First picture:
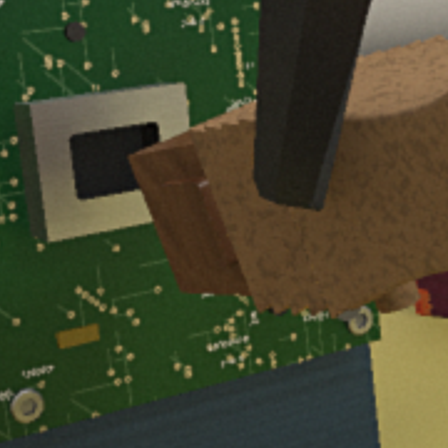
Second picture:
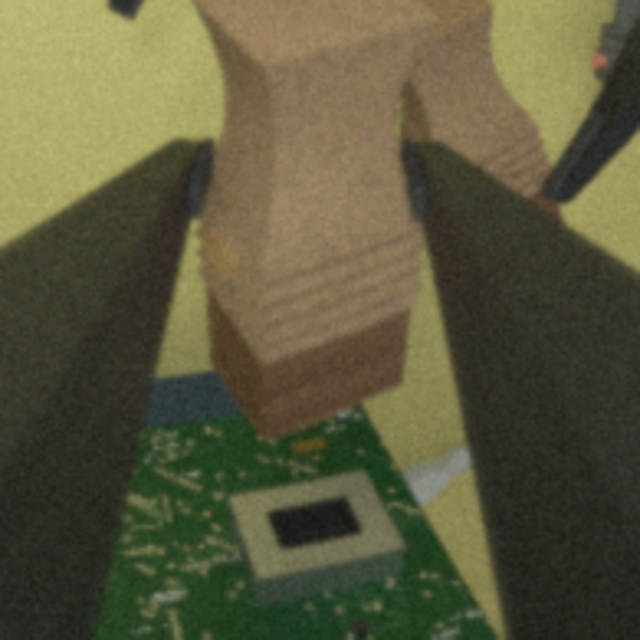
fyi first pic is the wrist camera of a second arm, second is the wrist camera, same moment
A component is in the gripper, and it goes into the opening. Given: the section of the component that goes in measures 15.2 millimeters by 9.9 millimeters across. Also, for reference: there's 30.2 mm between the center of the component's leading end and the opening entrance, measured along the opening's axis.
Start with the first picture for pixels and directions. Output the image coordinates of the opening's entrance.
[118, 160]
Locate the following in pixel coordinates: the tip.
[205, 191]
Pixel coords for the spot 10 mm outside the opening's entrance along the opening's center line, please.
[141, 163]
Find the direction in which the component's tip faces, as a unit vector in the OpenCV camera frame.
[-0.47, 0.07, 0.88]
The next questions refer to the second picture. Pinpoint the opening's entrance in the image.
[314, 522]
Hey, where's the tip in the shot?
[305, 404]
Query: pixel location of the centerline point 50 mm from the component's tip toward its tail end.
[308, 186]
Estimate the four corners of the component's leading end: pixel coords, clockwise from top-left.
[256, 401], [327, 374], [354, 407], [281, 436]
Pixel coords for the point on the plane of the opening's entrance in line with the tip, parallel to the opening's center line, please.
[304, 512]
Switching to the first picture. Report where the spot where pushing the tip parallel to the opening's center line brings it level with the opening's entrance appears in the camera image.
[126, 178]
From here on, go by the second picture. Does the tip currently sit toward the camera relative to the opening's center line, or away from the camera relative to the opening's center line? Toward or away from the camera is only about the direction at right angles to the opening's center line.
Away
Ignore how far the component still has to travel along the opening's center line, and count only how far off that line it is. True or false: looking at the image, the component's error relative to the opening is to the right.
False
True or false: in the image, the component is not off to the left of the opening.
False
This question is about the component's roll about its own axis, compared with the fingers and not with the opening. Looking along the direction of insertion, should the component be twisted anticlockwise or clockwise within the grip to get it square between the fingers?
clockwise
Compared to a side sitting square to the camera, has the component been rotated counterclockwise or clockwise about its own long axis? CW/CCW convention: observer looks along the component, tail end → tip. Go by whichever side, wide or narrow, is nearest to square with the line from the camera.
Counterclockwise
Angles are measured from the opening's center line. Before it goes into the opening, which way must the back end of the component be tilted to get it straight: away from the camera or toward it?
The back end must be tilted 7° away from the camera.
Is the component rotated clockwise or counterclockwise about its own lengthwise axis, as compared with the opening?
Counterclockwise
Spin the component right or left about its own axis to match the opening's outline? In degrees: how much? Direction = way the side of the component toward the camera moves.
Left, 12°
